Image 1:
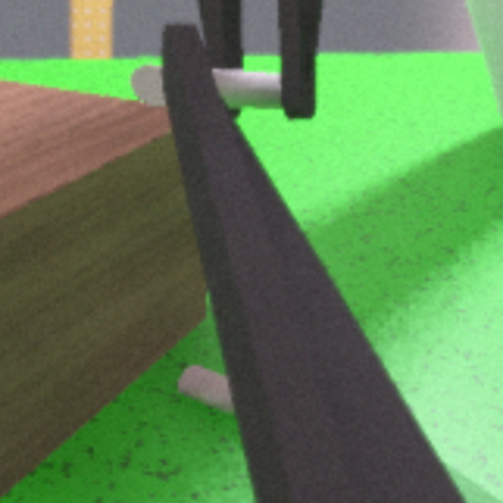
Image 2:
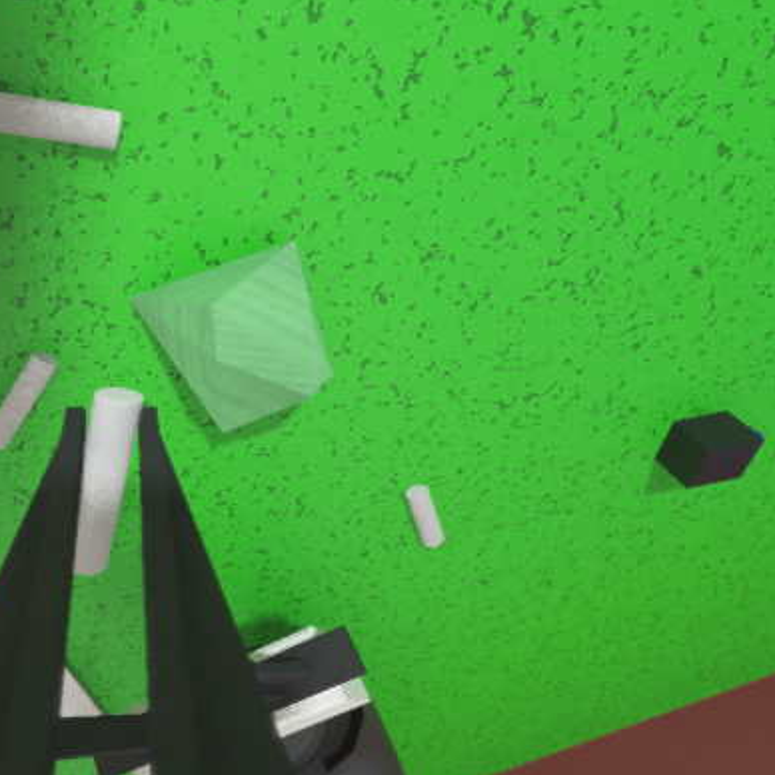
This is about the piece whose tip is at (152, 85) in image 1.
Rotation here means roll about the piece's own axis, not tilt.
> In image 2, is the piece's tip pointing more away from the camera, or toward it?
Away

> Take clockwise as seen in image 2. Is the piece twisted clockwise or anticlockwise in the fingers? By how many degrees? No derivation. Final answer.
Anticlockwise, 16 deg
